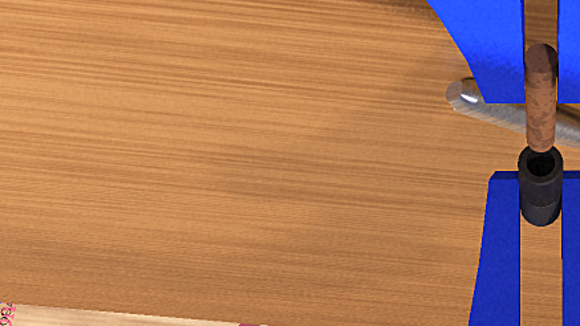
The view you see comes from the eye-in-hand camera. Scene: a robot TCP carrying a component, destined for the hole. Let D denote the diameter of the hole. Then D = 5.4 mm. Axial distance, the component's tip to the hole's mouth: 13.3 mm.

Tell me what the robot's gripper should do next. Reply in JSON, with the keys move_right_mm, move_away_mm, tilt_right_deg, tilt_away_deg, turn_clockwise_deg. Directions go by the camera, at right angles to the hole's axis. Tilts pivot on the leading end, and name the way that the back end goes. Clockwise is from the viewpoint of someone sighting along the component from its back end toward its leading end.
{"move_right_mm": -0.1, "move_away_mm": 0.1, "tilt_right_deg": 0, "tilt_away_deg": 0, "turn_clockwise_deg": 0}
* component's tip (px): (540, 138)
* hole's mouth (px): (540, 162)
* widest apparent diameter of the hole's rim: 29 px
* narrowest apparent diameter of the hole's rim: 27 px
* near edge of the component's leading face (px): (540, 152)
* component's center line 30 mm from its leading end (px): (541, 71)
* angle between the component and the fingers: 0.2°
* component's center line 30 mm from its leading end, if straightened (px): (540, 71)
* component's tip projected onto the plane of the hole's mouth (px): (540, 163)
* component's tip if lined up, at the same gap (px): (540, 138)
